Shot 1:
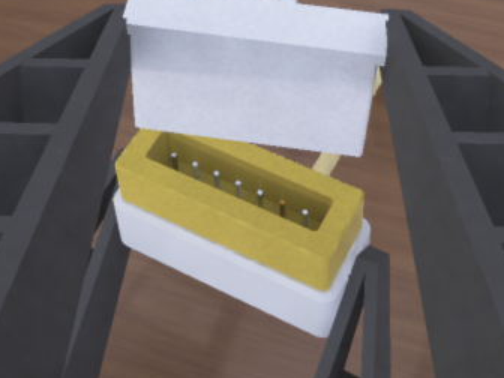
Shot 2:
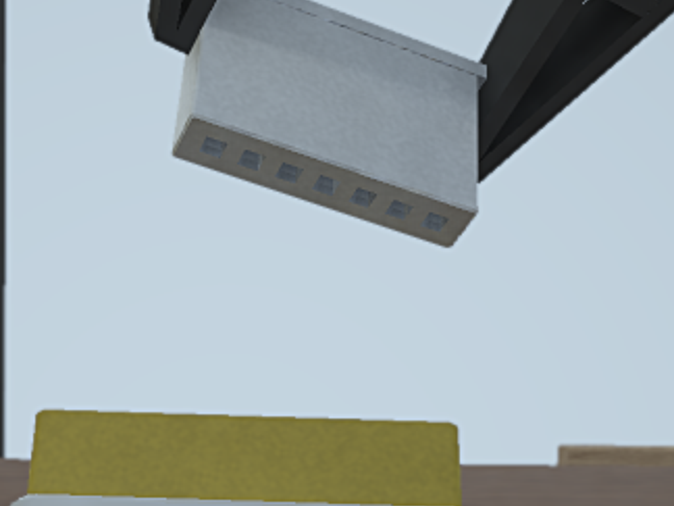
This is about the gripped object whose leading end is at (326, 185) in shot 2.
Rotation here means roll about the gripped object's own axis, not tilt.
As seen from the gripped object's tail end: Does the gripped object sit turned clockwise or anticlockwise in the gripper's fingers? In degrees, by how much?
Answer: Clockwise, 7 degrees
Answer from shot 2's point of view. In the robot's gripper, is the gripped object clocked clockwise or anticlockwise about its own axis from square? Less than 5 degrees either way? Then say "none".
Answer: Anticlockwise
